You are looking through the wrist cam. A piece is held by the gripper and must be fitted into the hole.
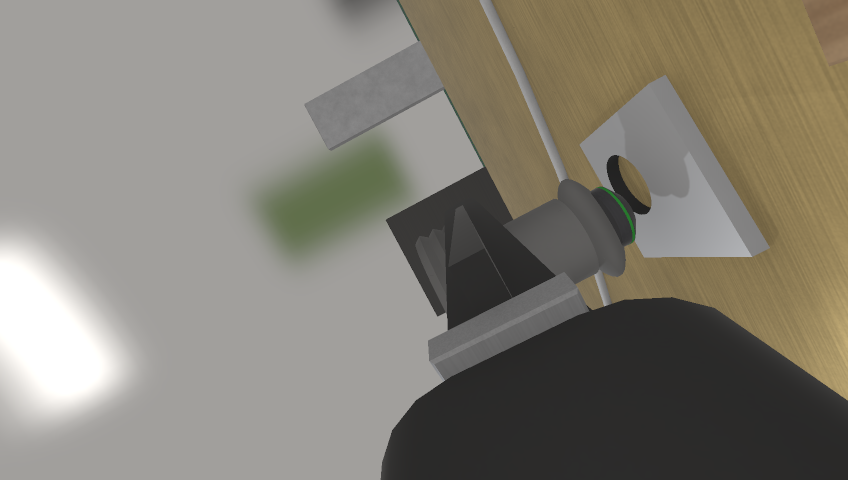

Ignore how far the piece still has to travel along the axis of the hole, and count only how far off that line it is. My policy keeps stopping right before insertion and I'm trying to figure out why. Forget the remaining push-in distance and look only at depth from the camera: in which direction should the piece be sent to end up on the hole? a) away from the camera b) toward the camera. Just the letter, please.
a

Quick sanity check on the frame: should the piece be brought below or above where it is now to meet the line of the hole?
Above

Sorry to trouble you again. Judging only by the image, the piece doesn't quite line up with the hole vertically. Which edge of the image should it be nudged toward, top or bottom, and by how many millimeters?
Top, 8 mm
